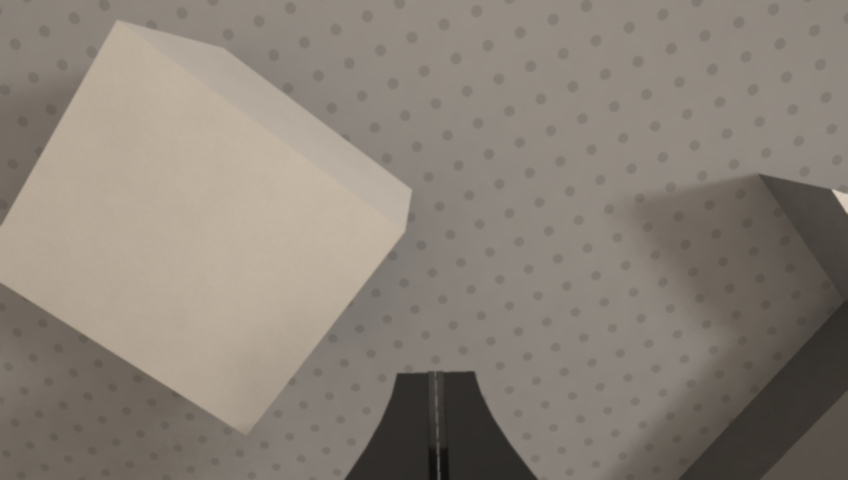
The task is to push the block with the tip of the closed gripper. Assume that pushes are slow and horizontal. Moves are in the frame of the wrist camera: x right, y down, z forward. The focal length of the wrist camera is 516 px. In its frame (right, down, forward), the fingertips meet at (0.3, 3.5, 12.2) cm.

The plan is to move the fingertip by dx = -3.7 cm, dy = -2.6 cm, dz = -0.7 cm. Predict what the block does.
It slides along with almost no turn.

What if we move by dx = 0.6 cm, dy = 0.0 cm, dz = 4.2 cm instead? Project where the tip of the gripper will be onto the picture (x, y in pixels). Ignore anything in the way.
(452, 350)
